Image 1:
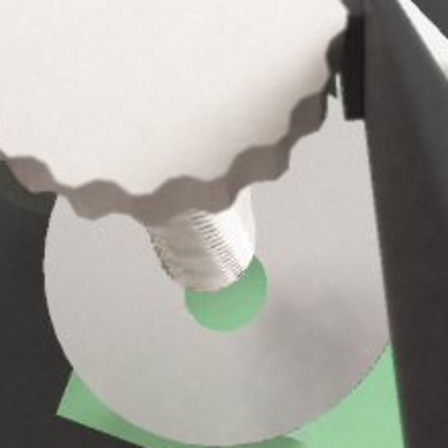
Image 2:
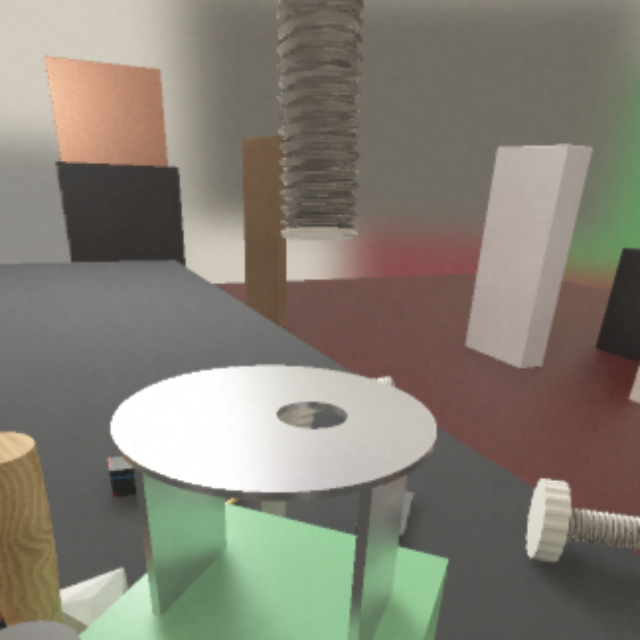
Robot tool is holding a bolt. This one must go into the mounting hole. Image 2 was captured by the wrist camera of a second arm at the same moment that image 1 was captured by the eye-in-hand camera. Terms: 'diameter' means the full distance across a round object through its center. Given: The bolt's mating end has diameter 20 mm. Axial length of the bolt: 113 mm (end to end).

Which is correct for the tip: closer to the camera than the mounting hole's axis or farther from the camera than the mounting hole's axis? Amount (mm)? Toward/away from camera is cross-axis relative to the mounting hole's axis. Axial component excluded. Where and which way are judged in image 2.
6.1 mm farther
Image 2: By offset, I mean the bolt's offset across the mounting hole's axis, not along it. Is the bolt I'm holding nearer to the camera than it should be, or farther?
It's farther than it should be.
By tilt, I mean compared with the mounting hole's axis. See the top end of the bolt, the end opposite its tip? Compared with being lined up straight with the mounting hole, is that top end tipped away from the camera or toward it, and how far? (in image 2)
Away from the camera, 9 degrees.
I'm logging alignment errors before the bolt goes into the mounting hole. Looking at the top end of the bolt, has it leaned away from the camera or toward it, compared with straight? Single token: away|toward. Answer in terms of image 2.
away
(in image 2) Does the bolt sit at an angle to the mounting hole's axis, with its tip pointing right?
Yes
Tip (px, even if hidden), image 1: [206, 243]
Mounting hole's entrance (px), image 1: [224, 287]
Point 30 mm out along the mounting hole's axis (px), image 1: [194, 261]
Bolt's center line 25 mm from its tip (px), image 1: [197, 208]
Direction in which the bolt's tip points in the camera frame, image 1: [0.01, 0.45, 0.89]
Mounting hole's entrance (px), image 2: [312, 414]
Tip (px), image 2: [319, 237]
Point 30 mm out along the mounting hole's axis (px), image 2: [315, 306]
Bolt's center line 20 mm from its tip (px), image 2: [319, 148]
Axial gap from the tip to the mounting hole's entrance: 45.9 mm
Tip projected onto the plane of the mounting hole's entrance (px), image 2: [313, 406]
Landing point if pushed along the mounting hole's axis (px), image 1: [250, 286]
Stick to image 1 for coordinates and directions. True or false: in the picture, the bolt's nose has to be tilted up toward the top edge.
True
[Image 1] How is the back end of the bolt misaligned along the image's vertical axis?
Tilted up
